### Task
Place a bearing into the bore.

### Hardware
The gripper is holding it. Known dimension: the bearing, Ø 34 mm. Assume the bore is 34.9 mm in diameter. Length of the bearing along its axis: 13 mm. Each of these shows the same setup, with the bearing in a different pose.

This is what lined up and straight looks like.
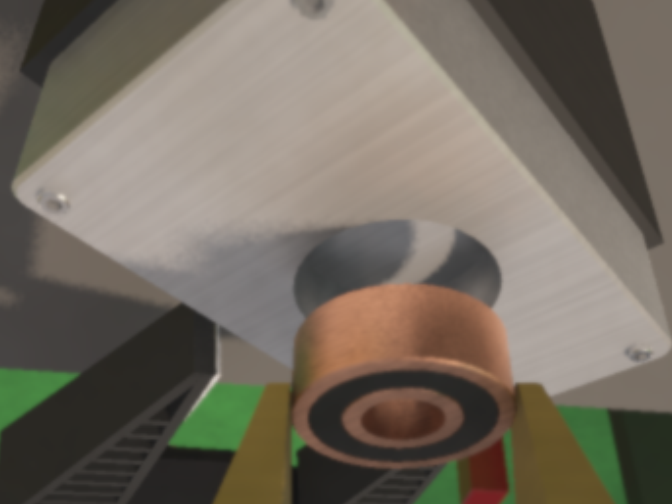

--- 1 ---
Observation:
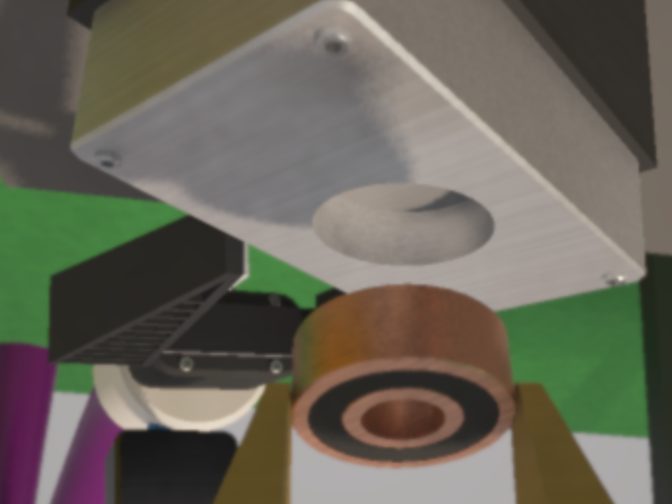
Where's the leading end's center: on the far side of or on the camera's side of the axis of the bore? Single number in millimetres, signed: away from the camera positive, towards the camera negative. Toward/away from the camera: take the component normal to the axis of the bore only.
-17.9
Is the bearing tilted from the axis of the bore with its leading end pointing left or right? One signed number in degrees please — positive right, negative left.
-3.8
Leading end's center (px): (399, 350)
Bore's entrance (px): (402, 229)

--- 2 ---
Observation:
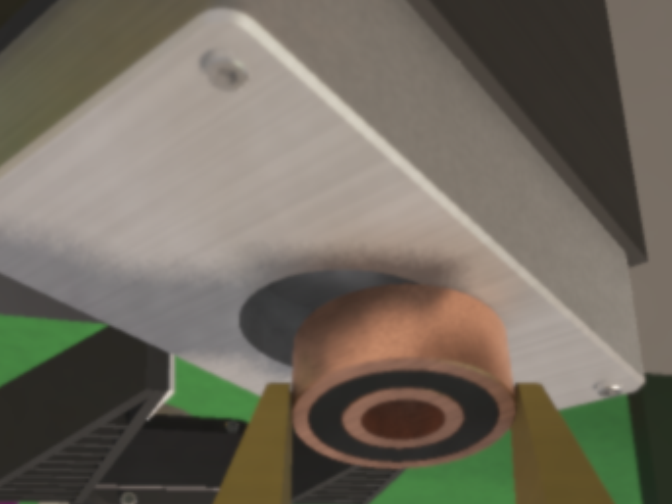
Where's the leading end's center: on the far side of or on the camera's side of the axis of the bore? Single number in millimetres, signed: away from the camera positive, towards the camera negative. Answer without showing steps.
2.6
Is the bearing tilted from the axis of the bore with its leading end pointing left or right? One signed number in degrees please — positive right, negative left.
-2.2
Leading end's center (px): (399, 350)
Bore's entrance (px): (348, 329)

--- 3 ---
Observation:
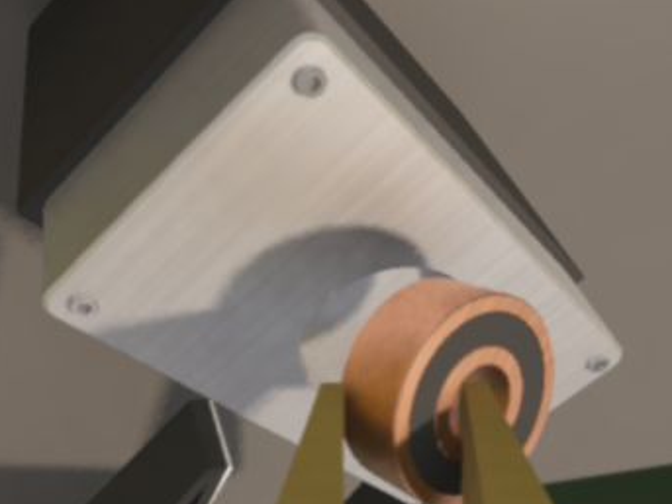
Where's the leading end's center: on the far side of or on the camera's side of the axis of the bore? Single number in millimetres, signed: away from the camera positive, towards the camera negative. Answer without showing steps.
-9.6
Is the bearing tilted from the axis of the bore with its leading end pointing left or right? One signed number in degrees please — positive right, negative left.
-29.6
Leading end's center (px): (423, 381)
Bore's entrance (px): (389, 342)

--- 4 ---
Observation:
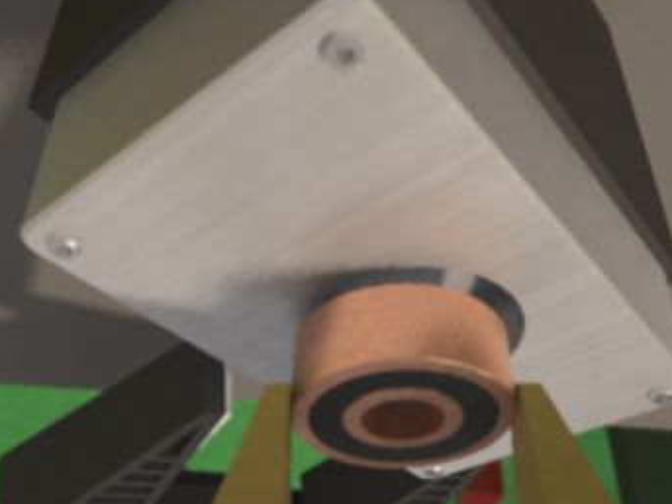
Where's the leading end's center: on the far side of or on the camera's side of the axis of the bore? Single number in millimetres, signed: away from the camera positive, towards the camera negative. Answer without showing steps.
-0.9
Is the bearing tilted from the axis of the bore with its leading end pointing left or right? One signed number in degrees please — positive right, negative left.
0.0
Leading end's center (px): (399, 350)
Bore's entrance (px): (416, 335)
